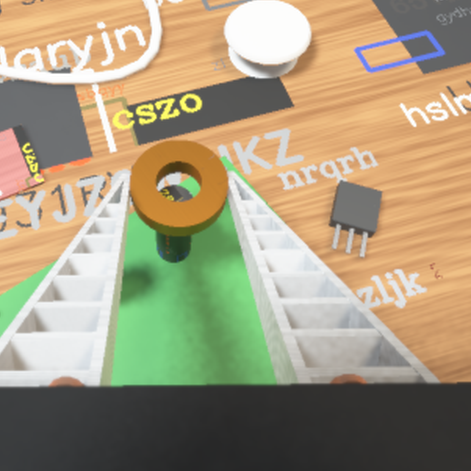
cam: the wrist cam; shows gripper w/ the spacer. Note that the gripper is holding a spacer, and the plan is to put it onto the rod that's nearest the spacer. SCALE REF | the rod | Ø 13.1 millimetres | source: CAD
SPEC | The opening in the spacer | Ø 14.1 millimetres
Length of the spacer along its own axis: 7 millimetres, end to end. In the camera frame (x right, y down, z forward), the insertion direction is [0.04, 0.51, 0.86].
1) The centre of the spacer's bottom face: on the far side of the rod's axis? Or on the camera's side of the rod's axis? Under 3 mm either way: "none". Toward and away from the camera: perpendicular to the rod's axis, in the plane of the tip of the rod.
none
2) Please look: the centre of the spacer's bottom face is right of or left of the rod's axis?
Right
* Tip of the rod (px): (174, 202)
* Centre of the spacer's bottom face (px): (178, 192)
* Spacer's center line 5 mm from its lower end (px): (178, 184)
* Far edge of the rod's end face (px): (174, 184)
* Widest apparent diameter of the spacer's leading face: 95 px
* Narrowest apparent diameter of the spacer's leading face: 84 px
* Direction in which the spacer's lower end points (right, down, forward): [0.04, 0.51, 0.86]
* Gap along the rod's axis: 3 mm
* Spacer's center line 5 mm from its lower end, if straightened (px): (178, 184)
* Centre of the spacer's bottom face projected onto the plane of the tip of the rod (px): (178, 197)
